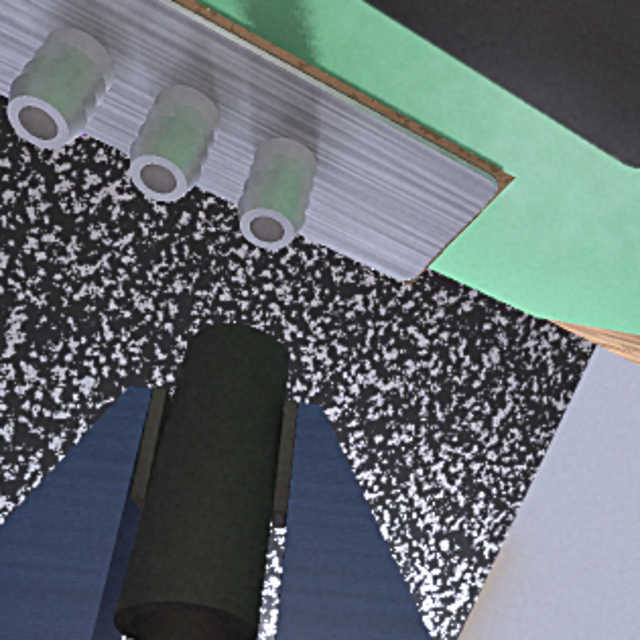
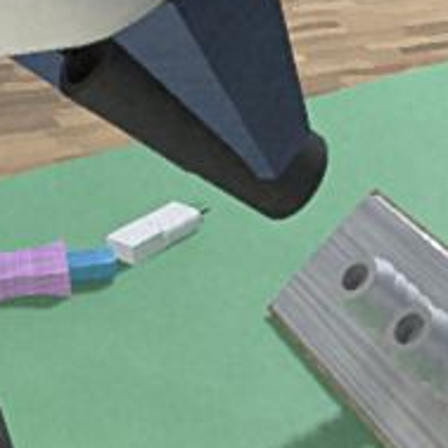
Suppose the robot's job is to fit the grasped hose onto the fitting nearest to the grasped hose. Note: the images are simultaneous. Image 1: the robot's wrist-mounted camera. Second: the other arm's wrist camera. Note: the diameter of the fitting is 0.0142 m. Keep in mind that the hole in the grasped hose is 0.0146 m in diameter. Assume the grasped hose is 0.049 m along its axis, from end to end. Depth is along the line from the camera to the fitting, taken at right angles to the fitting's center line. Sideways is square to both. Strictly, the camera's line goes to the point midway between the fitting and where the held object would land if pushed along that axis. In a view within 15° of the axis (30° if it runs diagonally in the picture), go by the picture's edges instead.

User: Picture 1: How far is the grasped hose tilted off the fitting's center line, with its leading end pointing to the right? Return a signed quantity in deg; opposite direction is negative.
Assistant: -4

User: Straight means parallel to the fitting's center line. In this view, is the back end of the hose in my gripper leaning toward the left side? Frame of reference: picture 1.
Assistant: No

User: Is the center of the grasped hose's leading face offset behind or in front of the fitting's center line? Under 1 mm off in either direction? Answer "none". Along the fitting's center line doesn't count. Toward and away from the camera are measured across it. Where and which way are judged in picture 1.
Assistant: behind

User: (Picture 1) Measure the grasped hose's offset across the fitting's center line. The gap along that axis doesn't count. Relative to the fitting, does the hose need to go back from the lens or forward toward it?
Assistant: Forward toward the lens, 7.2 mm.

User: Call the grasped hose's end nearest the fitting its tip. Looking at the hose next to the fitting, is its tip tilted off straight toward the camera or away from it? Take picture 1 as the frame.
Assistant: Its tip is tilted off away from the camera.

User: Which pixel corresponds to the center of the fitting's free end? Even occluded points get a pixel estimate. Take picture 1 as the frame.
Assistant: [266, 229]

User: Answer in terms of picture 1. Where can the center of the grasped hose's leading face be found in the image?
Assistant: [237, 358]

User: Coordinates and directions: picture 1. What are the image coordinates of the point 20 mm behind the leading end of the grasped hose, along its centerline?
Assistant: [220, 448]

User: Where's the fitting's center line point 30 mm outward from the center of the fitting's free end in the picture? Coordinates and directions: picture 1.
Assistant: [232, 348]

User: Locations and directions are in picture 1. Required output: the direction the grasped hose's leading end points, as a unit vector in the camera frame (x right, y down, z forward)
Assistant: [0.05, -0.73, 0.69]

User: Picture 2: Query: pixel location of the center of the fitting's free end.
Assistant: [355, 276]

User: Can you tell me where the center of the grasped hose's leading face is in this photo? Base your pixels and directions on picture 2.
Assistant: [294, 177]

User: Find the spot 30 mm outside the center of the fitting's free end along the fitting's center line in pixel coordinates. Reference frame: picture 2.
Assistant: [268, 200]

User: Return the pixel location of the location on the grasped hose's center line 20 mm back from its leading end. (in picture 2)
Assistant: [219, 129]

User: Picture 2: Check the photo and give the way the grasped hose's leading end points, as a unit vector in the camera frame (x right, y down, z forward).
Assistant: [0.73, 0.33, 0.60]

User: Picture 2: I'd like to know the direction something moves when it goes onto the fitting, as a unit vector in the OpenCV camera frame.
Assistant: [0.63, 0.42, 0.65]

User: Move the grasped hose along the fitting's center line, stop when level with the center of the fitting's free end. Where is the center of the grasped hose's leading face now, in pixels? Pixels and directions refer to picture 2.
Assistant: [370, 247]

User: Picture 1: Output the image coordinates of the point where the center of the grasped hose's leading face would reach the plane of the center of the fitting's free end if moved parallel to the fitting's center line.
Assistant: [266, 255]
